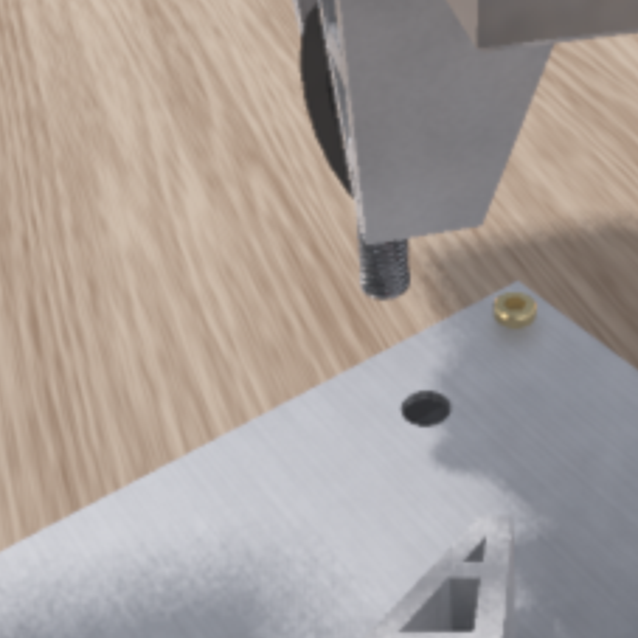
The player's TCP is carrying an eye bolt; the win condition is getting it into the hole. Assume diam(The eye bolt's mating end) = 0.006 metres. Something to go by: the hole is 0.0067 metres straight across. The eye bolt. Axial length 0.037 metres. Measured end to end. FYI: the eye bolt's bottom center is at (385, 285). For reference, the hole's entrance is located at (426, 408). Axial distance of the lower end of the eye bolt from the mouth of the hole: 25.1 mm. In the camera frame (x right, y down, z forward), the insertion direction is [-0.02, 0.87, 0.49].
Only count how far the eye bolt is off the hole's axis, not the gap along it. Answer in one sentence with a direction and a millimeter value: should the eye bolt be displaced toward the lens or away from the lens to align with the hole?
It should be displaced 5 mm away from the lens.
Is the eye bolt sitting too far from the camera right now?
No
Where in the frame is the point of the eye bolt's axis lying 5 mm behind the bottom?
(383, 250)
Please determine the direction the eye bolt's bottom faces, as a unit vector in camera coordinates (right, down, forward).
[-0.01, 0.88, 0.47]
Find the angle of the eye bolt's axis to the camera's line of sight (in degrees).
53
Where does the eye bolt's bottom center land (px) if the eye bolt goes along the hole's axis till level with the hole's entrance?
(389, 440)
